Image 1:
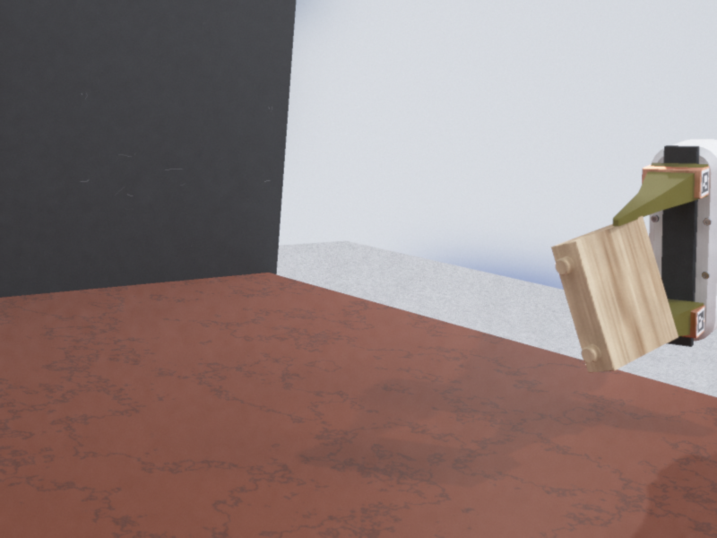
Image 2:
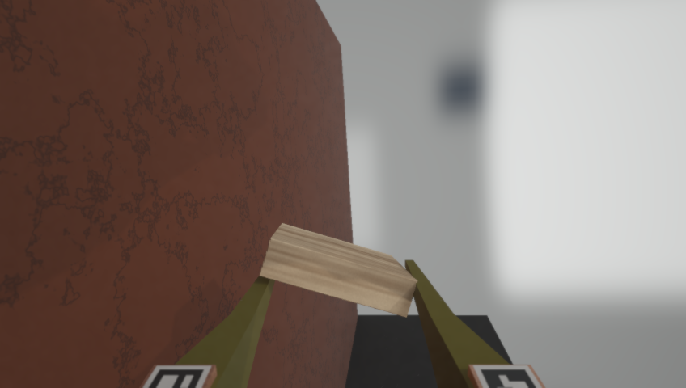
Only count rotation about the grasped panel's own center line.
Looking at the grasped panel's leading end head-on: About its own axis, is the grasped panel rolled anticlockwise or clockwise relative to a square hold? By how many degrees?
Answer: 17° anticlockwise
